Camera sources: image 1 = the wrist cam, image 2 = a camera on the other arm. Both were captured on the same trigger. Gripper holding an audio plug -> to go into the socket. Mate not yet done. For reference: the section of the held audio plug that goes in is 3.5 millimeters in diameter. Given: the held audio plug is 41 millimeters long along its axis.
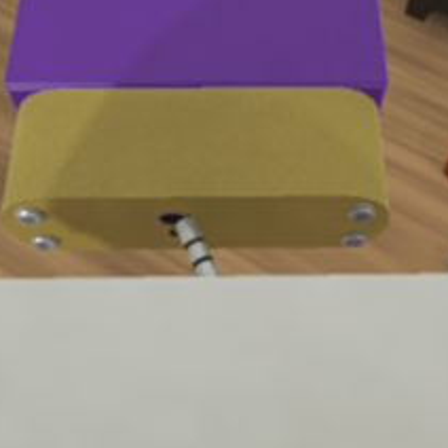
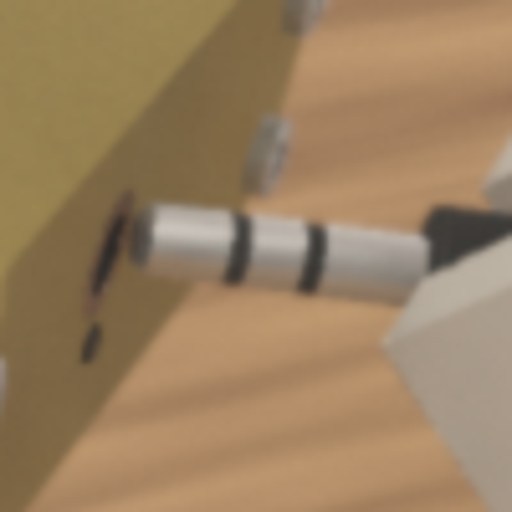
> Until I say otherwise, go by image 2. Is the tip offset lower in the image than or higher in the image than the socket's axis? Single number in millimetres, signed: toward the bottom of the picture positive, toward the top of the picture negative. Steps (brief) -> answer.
Tip at x=135, y=236, socket at x=108, y=253
Gap along the axis ≈ 0.6 mm
Pushed straight in, it lands at x=122, y=232
Its miss has a component of 24.3 px toward the top of the picture
Scale that way ≈ 20.94 px/mm
Offset = 24.3 / 20.94 = 1.2 mm
So: -1.2
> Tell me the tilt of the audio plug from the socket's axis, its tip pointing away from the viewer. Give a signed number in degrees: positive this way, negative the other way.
-22
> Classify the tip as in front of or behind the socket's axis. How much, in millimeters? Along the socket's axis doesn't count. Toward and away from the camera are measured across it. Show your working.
Image 2: tip at x=135, y=236, socket at x=108, y=253
Image 1: tip at x=184, y=221, socket at x=172, y=218
Let g be the gap along the axis, d the offset away from image 2's camera, and s the offset downward in image 2
s ≈ -1.2 mm
In image 2 it looks 0.9 mm out along the axis: 0.98 g + 0.19 d = 0.9
In image 1 it looks 2.0 mm across the axis (right is positive): 0.94 d - 0.35 s = 2.0
Solving: g = 0.6 mm, d = 1.7 mm
So: Behind, 1.7 mm
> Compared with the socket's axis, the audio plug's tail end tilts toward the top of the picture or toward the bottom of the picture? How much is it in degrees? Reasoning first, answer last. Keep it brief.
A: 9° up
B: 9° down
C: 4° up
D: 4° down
Tip at x=135, y=236
10 mm back along its center line: x=343, y=263
If it were straight, that would be at x=340, y=296
The difference has a component of 33.2 px toward the top of the picture
At about 21.2 px/mm, that's 33.2 / 21.2 = 1.6 mm
Its tail end leans asin(1.6 / 10) = 9° that way, so its tip points toward the bottom of the picture
So: A
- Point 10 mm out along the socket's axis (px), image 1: x=169, y=275
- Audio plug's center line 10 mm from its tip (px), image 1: x=207, y=273
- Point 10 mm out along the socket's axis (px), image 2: x=314, y=314
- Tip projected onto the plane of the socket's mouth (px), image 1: x=184, y=218
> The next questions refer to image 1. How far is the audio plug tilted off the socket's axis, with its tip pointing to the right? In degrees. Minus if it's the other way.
-23
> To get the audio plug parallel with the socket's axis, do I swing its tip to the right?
Yes
